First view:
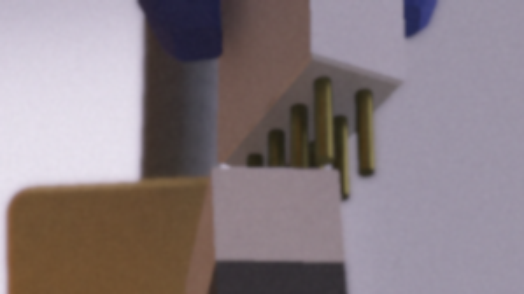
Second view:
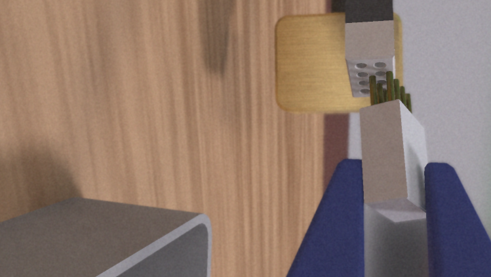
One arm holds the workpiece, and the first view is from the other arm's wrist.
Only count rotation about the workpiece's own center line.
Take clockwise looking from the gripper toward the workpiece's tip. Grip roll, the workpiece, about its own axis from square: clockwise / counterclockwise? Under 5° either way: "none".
counterclockwise
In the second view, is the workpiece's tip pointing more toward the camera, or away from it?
away
